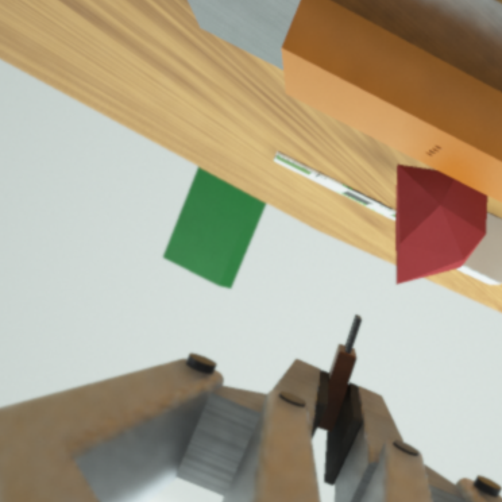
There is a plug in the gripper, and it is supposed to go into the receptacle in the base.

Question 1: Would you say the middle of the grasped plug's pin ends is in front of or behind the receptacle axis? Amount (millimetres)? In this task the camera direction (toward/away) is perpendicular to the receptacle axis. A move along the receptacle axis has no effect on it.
0.8 mm in front
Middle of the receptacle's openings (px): (433, 150)
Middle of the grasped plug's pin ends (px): (358, 316)
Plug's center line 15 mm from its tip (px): (339, 375)
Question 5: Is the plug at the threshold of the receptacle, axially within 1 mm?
No
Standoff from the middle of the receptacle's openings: 41.9 mm
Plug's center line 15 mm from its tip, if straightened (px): (333, 373)
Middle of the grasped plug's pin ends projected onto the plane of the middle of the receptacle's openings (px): (433, 150)
